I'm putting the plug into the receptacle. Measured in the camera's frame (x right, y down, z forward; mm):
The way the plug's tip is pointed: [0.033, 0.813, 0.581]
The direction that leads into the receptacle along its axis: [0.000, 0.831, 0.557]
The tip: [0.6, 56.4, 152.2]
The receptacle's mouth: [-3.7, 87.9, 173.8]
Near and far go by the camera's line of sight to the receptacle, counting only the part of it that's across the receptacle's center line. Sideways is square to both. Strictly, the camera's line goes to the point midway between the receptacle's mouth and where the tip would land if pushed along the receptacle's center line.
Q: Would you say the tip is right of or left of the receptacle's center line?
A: right
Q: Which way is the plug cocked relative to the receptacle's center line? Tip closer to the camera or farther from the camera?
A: farther
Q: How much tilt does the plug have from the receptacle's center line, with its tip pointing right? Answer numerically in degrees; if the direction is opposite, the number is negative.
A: +1.9
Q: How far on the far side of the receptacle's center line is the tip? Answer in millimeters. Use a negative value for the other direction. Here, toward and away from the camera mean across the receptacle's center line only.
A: -1
